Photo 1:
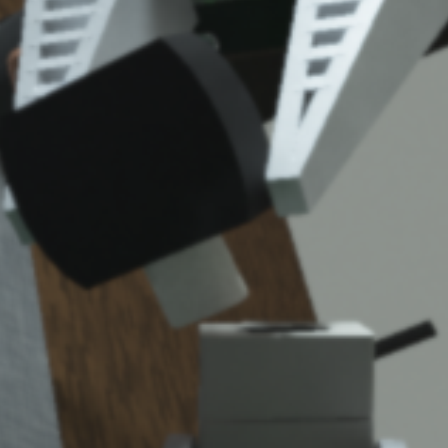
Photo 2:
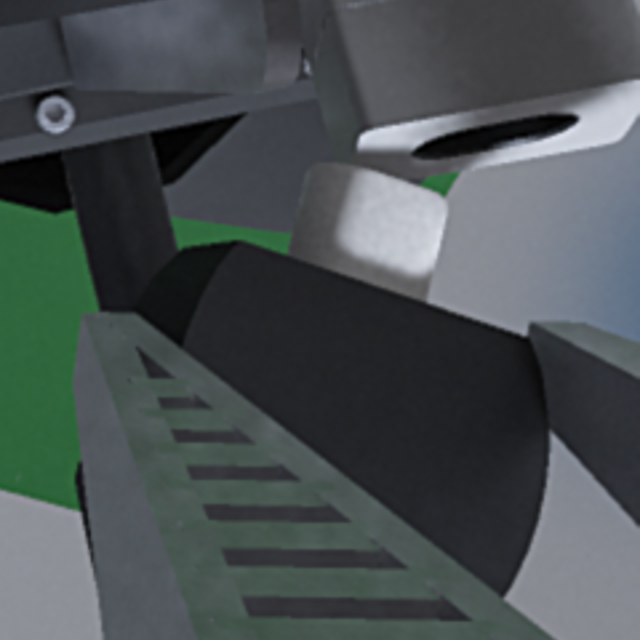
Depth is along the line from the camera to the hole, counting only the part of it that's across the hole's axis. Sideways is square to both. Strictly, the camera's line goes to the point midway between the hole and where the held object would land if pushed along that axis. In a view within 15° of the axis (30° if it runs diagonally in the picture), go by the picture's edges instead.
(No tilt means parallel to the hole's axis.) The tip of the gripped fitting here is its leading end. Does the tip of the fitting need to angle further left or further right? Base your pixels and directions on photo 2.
Further left
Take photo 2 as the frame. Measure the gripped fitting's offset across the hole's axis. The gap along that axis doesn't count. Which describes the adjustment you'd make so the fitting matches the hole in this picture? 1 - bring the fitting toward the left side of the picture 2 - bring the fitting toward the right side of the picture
2
